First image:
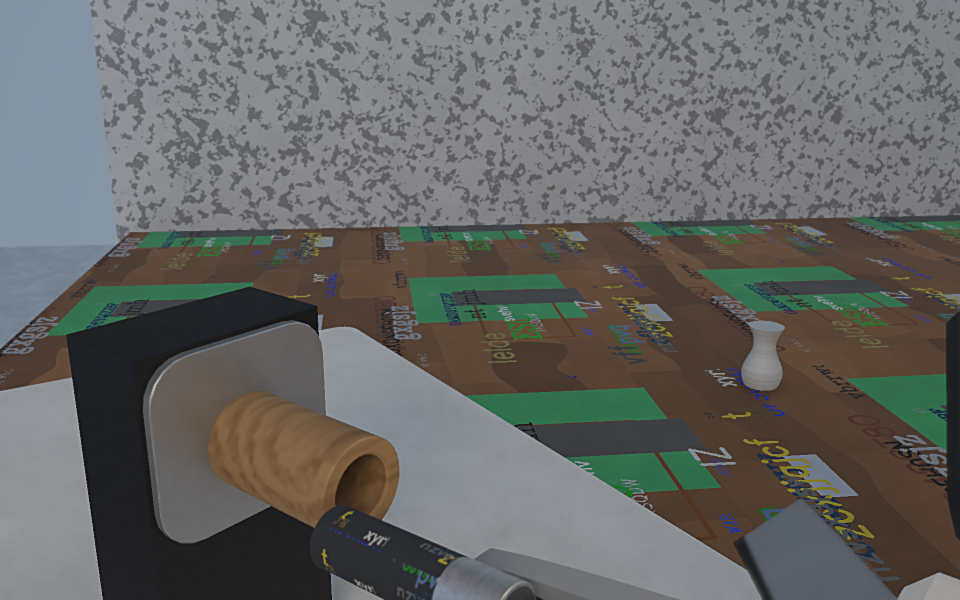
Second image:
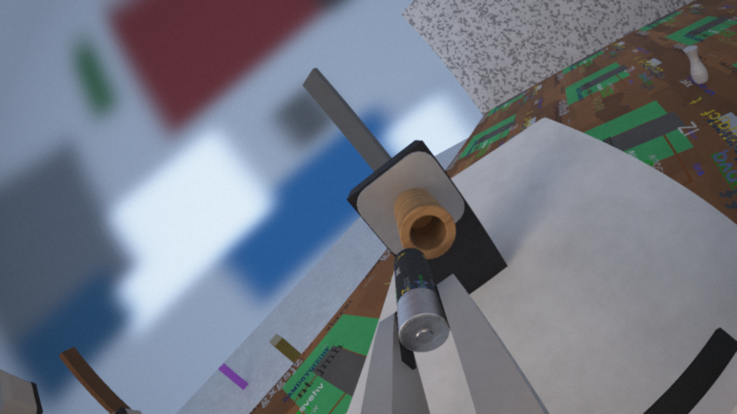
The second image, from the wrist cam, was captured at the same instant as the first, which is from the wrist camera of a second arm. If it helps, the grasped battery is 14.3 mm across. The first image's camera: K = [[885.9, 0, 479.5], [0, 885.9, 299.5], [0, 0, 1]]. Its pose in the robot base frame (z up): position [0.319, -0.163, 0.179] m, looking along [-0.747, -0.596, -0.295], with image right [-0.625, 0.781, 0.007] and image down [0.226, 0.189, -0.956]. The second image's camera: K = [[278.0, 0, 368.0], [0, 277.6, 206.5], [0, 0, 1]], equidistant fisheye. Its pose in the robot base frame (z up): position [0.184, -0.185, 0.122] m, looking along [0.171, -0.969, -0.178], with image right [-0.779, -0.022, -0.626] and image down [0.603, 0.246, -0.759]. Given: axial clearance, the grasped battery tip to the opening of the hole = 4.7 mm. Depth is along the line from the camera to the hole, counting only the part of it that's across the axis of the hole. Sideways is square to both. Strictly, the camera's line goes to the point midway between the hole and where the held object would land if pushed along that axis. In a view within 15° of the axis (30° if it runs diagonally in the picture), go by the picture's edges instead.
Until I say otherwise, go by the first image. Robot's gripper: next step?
Move the grasped battery 12 mm up in the image and 8 mm away from the camera. Then guide it straight in.
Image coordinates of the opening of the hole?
(363, 489)
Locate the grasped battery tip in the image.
(333, 536)
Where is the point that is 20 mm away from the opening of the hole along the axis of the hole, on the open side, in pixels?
(426, 517)
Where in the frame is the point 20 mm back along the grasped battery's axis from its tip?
(398, 566)
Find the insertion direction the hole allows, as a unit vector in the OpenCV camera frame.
[-0.78, -0.19, 0.60]
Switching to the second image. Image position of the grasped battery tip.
(410, 262)
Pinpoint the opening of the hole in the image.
(428, 233)
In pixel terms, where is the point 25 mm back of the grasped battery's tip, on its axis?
(416, 291)
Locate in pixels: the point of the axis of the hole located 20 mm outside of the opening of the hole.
(438, 251)
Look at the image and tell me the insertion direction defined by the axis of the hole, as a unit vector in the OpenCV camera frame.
[0.02, -0.25, 0.97]
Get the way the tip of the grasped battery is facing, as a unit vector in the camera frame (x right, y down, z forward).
[0.06, -0.22, 0.97]
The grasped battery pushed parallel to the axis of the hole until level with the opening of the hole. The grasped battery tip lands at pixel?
(408, 258)
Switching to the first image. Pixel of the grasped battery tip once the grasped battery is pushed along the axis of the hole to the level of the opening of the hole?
(319, 528)
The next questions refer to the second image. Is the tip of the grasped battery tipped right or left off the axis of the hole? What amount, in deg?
Right, 1°
